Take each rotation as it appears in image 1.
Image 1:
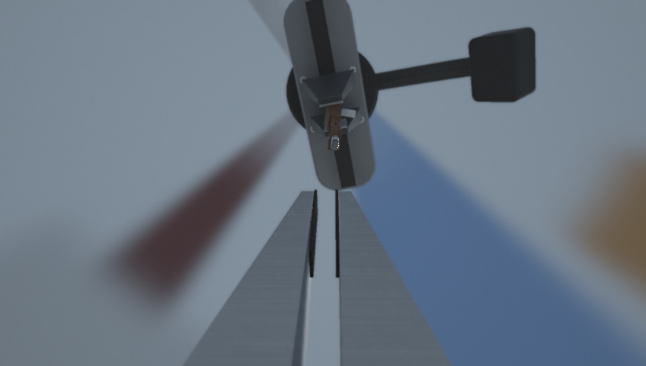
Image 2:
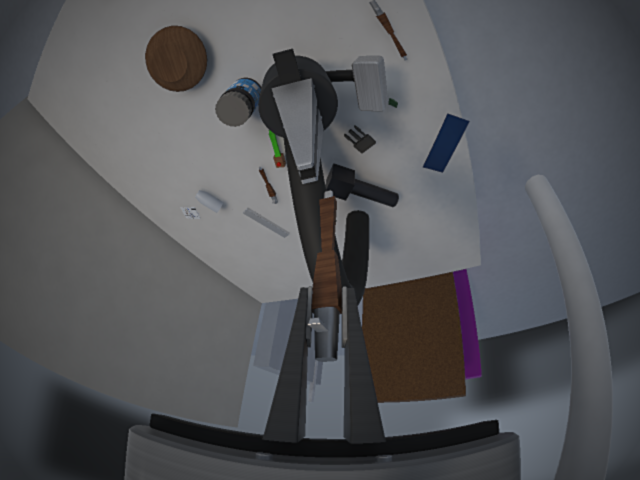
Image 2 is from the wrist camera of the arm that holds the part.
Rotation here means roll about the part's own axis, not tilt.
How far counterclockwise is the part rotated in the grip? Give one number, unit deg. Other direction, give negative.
-20

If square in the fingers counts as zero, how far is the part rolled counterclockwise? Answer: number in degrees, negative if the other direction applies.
-20
